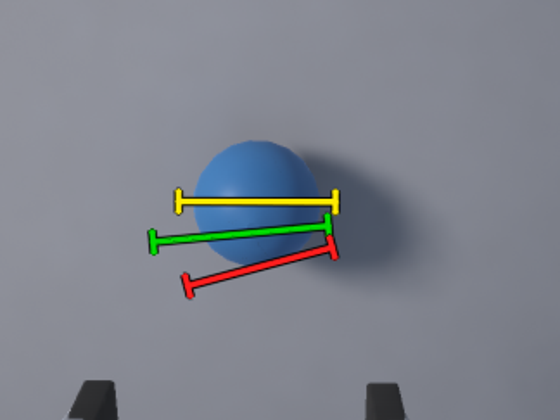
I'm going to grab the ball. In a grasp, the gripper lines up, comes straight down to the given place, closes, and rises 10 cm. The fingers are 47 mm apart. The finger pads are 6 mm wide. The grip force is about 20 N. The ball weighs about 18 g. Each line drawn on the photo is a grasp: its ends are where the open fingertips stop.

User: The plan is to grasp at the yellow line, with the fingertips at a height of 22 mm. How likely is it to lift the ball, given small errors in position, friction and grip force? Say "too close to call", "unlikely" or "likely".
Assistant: likely
